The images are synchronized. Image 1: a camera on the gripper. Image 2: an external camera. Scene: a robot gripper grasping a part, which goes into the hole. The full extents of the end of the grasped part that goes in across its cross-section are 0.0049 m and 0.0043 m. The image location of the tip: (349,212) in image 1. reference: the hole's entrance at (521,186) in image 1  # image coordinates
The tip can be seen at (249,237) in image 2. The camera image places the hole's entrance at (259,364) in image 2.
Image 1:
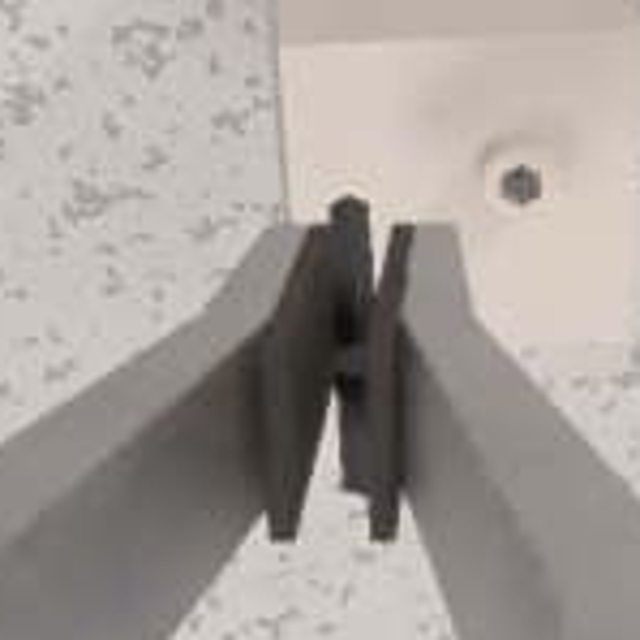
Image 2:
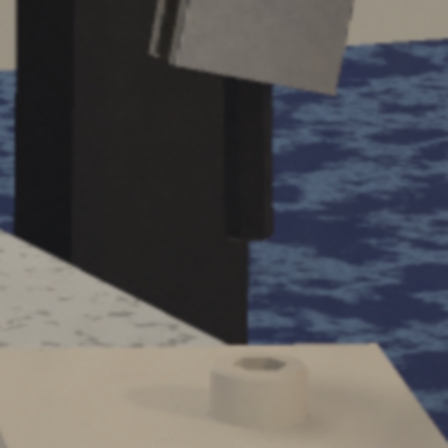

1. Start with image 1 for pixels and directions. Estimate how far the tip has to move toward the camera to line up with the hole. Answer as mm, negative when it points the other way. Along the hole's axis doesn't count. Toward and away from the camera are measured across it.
-6
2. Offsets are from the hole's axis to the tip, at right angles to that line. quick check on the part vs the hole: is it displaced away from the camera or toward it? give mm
toward the camera, 6 mm
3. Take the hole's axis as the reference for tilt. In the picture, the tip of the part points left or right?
right
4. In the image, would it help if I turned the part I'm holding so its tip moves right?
No
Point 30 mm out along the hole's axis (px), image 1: (568,320)
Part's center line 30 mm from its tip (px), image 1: (358,370)
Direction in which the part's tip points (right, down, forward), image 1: [-0.11, -0.51, 0.85]
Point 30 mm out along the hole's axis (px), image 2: (266,59)
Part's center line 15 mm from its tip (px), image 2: (248,90)
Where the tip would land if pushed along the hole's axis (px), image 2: (247,312)
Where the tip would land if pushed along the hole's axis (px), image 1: (345,181)
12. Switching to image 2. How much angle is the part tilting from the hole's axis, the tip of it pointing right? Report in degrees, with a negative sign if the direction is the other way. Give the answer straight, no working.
2
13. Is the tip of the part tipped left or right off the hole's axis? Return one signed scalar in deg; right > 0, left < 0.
2
